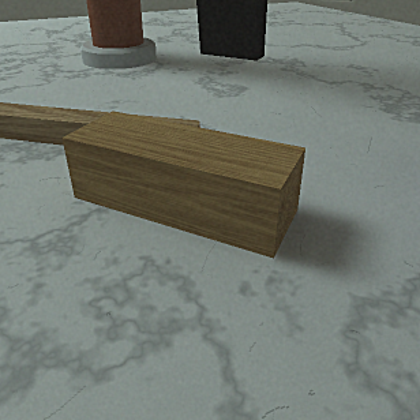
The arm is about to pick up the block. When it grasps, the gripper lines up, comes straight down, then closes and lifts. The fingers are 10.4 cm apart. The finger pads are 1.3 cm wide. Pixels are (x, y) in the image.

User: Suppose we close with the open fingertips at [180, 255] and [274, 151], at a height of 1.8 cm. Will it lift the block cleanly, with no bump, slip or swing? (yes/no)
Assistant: yes
